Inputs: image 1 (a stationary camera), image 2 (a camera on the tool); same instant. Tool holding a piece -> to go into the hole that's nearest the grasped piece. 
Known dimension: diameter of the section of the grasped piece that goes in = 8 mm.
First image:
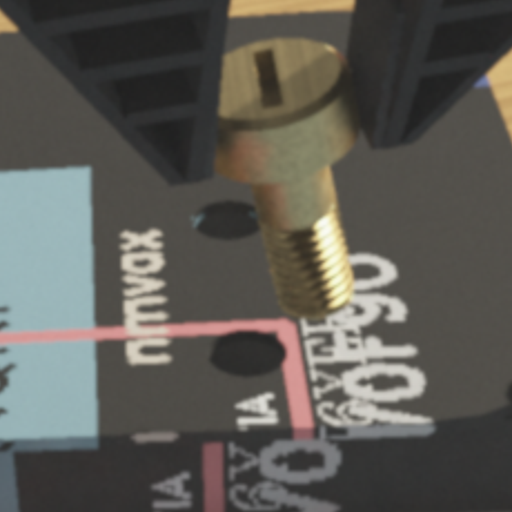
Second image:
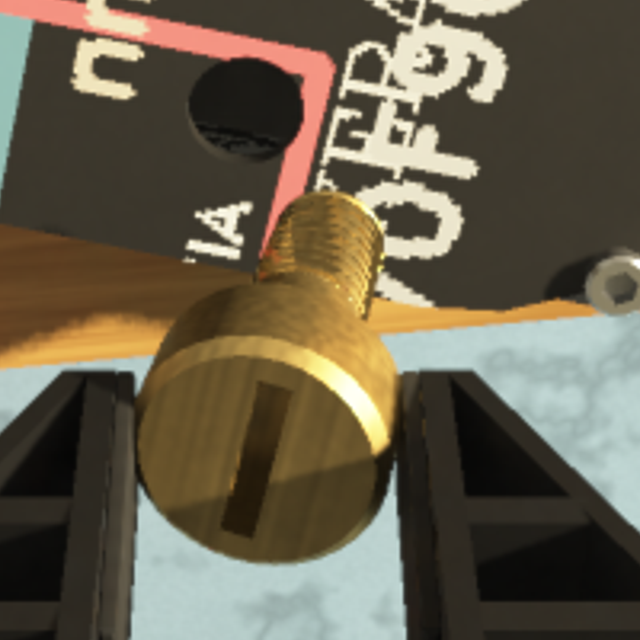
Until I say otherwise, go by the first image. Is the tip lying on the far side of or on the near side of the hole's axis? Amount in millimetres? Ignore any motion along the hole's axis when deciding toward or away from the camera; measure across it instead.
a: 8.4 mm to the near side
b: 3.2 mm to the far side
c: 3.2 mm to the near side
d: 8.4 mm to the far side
c
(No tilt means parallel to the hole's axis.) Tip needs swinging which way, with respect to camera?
Toward the camera.
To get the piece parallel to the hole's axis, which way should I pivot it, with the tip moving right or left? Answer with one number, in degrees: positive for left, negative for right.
10
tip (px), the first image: (316, 296)
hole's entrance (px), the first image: (247, 352)
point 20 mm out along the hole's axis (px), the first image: (245, 196)
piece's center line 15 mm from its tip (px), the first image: (290, 180)
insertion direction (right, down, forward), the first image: [0.11, 0.83, 0.54]
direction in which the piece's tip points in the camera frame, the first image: [0.30, 0.78, 0.54]
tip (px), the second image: (329, 238)
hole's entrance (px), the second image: (245, 110)
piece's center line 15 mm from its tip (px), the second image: (292, 349)
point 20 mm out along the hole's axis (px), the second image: (244, 238)
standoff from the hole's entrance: 9.8 mm
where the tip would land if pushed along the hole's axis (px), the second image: (325, 177)
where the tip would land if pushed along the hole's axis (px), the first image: (316, 372)
